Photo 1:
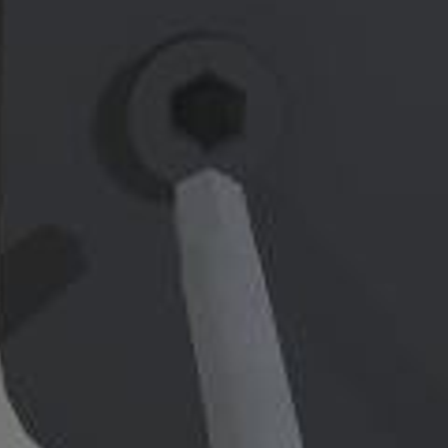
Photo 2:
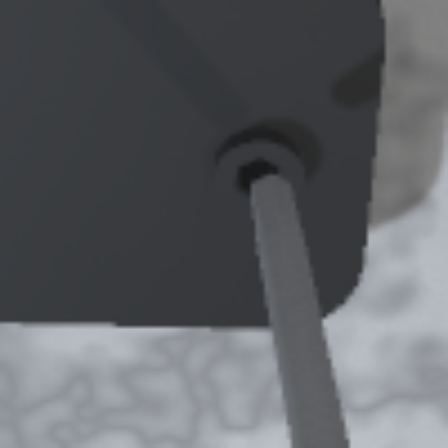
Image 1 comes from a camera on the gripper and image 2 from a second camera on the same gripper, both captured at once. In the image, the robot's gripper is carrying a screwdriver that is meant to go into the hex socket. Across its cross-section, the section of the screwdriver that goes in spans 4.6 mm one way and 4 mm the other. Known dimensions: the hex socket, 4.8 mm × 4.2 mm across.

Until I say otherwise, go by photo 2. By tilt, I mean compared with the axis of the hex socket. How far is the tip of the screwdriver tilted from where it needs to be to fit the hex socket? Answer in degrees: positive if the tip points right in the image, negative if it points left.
-3°
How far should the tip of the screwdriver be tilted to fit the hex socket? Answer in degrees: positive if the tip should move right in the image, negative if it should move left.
+3°
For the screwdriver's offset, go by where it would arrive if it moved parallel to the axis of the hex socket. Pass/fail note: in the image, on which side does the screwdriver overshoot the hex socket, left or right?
Right
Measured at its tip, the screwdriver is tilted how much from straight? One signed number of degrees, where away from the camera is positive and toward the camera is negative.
+11°
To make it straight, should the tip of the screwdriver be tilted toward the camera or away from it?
The tip should be tilted 11° toward the camera.
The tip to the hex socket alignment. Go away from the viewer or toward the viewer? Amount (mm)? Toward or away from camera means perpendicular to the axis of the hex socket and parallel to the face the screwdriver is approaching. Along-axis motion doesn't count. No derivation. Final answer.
3.7 mm away
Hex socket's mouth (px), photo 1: (205, 114)
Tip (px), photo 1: (207, 200)
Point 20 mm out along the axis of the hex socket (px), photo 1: (244, 181)
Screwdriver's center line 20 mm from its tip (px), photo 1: (236, 347)
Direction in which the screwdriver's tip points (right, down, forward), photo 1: [0.01, -0.36, 0.93]
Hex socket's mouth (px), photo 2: (259, 178)
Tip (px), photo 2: (270, 192)
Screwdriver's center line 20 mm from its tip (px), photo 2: (287, 278)
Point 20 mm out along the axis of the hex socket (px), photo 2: (267, 293)
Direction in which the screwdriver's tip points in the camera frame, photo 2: [0.01, -0.36, 0.93]
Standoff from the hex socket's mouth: 7.9 mm
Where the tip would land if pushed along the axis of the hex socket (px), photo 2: (267, 149)
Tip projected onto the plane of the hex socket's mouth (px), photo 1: (193, 174)
